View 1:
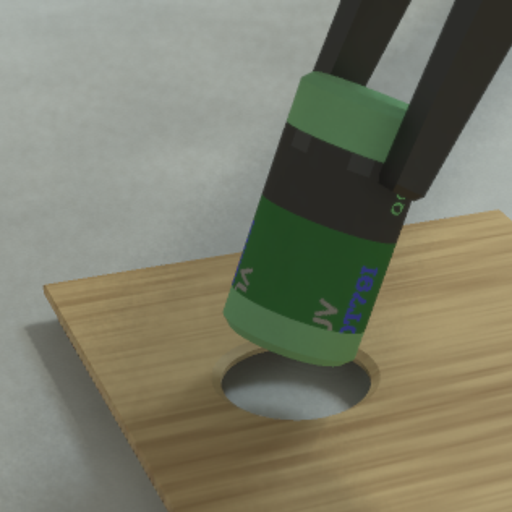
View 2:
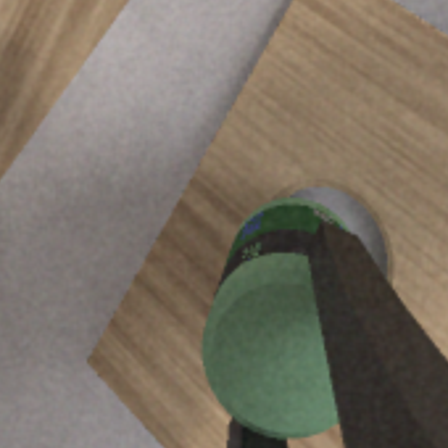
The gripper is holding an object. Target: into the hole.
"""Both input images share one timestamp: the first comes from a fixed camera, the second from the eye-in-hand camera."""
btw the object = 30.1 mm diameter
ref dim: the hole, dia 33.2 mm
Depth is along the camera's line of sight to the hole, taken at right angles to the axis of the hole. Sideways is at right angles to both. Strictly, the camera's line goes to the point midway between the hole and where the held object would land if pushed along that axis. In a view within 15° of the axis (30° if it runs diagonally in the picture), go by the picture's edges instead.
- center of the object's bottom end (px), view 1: (286, 342)
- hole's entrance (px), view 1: (296, 375)
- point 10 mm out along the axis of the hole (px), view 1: (295, 335)
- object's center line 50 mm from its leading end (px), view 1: (363, 120)
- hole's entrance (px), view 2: (320, 257)
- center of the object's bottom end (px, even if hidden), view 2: (294, 259)
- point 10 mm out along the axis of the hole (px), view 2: (303, 264)
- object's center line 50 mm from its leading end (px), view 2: (285, 344)
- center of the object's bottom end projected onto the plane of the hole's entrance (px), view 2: (311, 253)
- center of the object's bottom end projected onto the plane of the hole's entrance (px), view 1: (287, 379)
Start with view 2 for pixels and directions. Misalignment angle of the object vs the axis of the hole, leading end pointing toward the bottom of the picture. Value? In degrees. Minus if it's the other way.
-15
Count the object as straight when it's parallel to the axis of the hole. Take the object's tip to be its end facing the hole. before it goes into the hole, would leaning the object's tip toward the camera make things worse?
no
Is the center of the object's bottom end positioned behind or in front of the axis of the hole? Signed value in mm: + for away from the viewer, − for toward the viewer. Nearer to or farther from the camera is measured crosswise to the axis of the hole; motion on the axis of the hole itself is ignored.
2.1
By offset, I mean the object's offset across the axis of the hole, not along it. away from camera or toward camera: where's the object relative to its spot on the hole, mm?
away from camera, 2.1 mm
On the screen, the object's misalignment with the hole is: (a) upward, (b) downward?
(a) upward
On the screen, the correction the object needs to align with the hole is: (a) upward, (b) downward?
(b) downward
